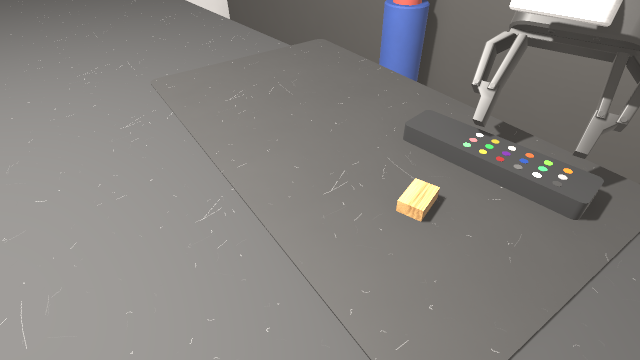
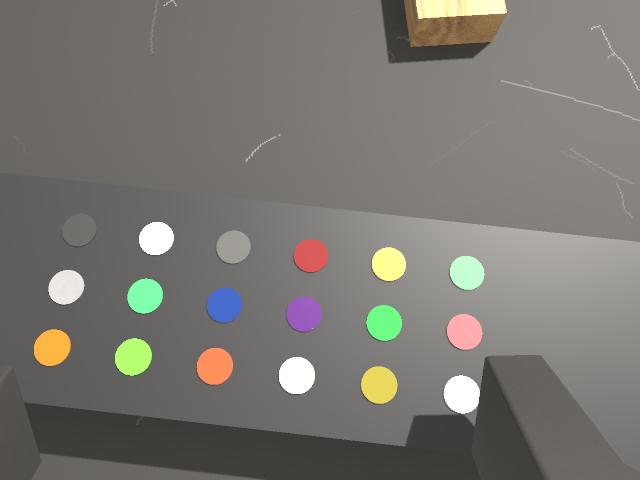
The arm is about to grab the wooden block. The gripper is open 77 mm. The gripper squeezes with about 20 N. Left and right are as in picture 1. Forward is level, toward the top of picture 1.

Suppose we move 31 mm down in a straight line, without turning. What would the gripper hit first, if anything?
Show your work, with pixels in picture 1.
Path of the gripper's tip: (526, 138) to (514, 165)
Height above the table: 29 mm to -2 mm
After 4 mm, a finger hits the remote at (482, 130).
Answer: The remote
